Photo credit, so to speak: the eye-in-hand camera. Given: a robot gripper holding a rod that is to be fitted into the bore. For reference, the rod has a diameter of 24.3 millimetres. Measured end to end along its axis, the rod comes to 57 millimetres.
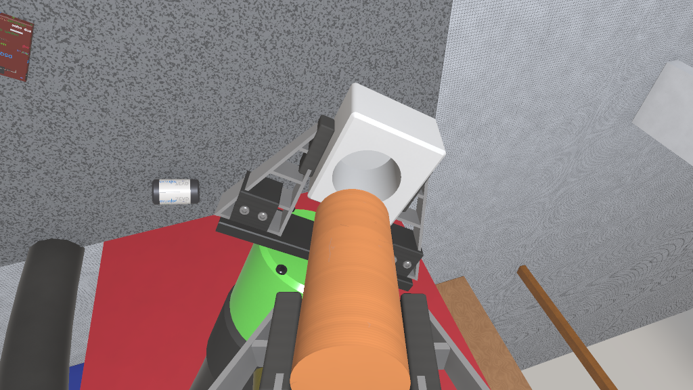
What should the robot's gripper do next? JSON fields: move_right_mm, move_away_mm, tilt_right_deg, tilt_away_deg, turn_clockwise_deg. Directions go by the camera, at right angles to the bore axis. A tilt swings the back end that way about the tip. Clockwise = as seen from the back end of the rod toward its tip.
{"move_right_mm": 5.4, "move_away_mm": 4.5, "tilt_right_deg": 0, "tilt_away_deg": 9, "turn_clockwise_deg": 0}
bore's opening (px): [366, 179]
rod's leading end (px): [351, 220]
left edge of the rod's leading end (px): [314, 221]
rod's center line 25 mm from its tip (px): [351, 274]
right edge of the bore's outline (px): [401, 178]
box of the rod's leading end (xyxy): [314, 189, 389, 249]
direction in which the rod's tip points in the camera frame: [0.02, -0.52, 0.85]
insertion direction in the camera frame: [0.02, -0.65, 0.76]
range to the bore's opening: 15.1 cm
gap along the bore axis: 27.7 mm
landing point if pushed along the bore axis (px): [352, 169]
